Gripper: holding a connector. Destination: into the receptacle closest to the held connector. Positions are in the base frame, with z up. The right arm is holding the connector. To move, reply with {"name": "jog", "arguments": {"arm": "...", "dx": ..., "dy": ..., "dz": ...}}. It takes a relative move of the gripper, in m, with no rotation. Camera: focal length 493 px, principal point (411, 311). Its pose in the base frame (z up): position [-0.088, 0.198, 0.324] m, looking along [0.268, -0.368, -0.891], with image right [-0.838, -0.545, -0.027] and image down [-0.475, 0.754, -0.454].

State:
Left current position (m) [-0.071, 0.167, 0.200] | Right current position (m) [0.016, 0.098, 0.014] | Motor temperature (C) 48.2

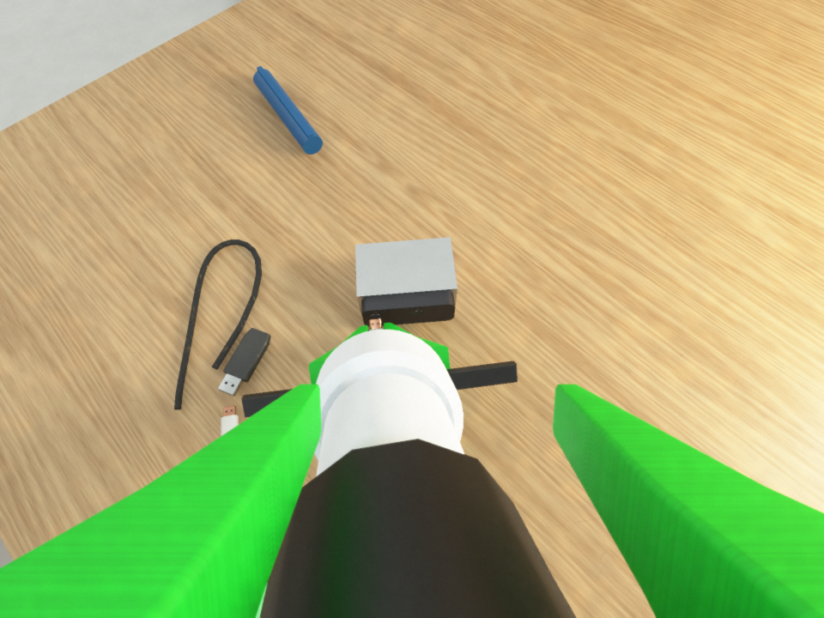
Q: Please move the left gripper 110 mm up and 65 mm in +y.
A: {"name": "jog", "arguments": {"arm": "left", "dx": 0.000, "dy": 0.065, "dz": 0.110}}
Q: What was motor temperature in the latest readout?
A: 48.2 C
